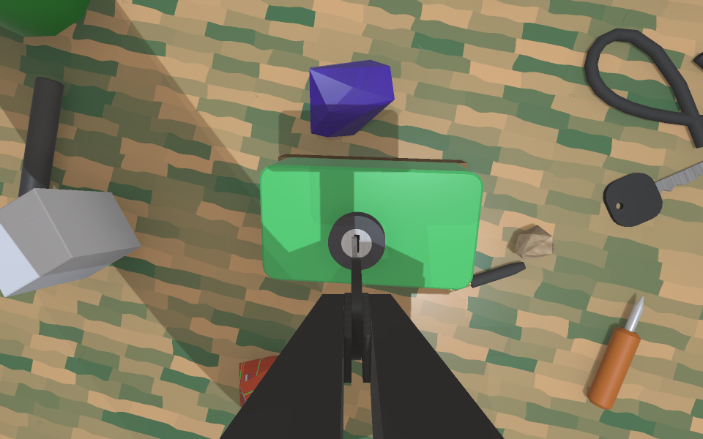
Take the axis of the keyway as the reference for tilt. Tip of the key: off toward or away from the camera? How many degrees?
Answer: Toward, 8.0°
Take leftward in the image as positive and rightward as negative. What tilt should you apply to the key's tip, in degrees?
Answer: -5.9°
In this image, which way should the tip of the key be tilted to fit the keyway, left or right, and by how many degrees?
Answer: Right, 5.9 degrees
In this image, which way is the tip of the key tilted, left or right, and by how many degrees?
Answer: Left, 5.9 degrees
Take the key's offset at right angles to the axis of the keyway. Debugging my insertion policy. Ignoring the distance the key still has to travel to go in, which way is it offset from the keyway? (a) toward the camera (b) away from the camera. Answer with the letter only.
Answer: a
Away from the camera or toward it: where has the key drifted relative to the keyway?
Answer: Toward it
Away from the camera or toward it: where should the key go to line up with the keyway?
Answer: Away from it
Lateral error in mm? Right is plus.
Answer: -1.3 mm
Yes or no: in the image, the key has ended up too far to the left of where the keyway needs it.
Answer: Yes
